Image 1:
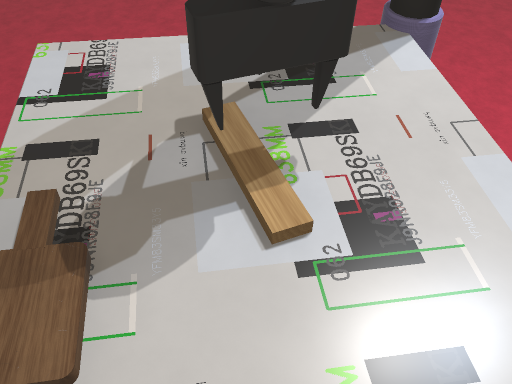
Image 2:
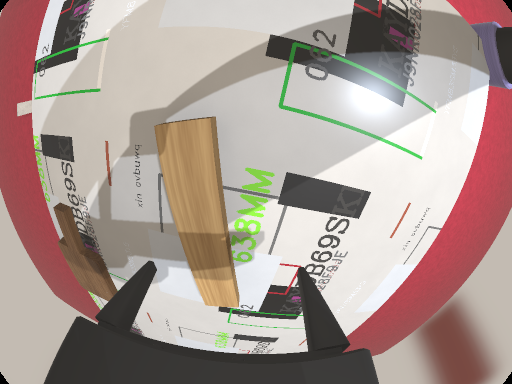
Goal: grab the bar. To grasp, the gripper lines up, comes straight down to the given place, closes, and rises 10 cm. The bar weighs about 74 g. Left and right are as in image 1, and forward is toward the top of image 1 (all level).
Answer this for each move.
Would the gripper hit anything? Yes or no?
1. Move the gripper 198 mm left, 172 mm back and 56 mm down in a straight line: Yes
